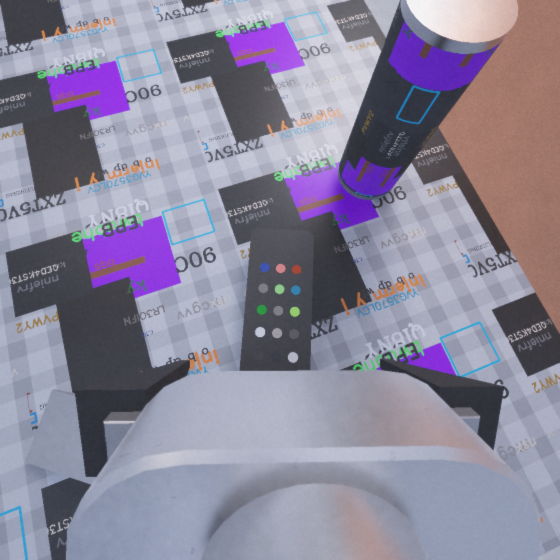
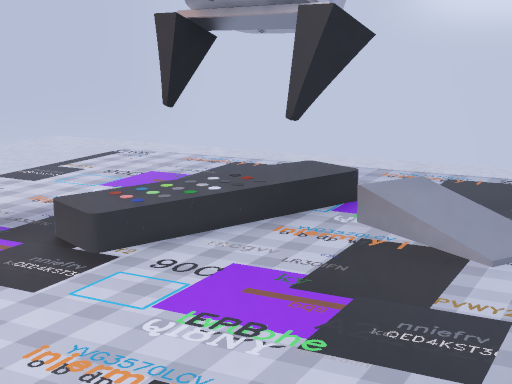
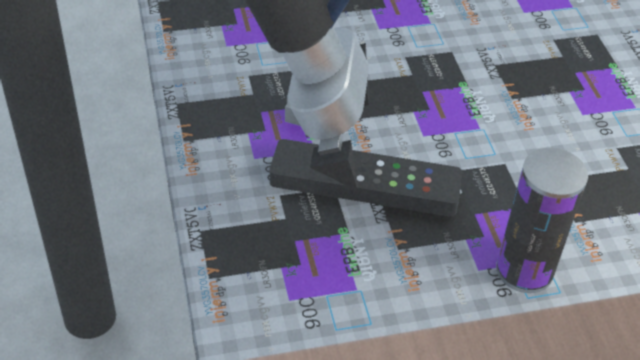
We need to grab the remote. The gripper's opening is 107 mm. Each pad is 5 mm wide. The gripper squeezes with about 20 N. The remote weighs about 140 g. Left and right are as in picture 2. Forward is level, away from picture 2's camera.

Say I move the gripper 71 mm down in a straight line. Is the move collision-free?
No.
